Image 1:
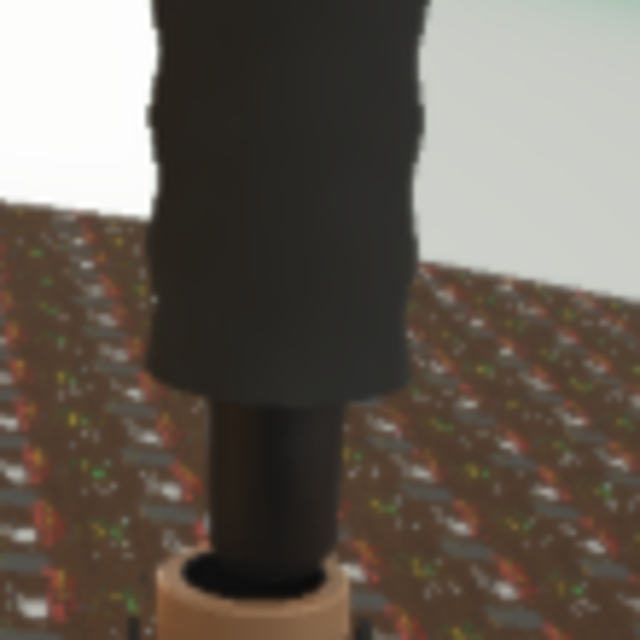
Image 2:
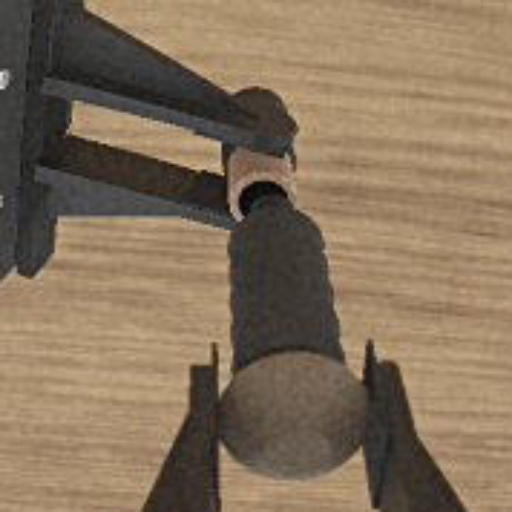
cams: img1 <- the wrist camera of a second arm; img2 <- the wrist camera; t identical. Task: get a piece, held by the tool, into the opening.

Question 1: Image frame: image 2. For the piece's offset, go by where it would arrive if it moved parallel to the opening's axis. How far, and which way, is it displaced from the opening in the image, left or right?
1.8 mm right

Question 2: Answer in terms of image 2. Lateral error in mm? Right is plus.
1.8 mm

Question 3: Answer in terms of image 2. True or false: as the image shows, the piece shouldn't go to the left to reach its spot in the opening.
False

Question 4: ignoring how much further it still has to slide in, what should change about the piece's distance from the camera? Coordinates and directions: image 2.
make it closer

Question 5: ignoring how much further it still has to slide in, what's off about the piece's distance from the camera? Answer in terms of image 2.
it's too far
